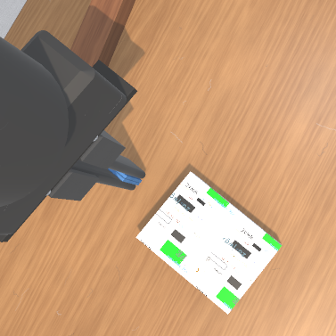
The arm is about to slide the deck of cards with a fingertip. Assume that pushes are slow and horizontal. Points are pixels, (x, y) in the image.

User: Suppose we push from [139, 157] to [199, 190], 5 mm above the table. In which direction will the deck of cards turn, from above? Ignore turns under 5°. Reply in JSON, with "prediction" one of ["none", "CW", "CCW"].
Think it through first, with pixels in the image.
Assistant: In the image, it goes mostly right.
The center of mass is at [210, 241].
The push's line passes above the center of mass.
Pushing right, above the center of mass, turns it clockwise.
Answer: {"prediction": "CW"}
